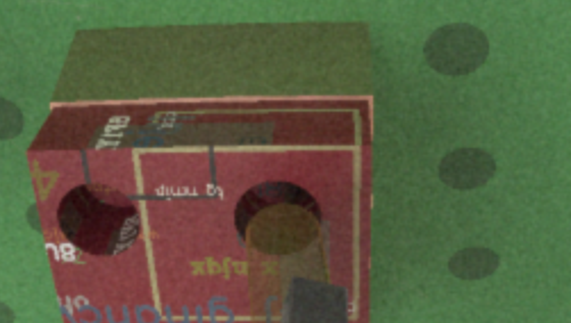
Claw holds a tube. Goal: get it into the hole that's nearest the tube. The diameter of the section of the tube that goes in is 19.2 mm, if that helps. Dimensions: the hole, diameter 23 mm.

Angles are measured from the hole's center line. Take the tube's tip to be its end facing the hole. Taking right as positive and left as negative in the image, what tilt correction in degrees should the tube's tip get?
7°

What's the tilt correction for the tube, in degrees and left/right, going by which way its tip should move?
7° right

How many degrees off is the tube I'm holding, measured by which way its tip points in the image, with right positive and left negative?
-7°

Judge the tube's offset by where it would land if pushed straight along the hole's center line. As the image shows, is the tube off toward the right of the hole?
Yes
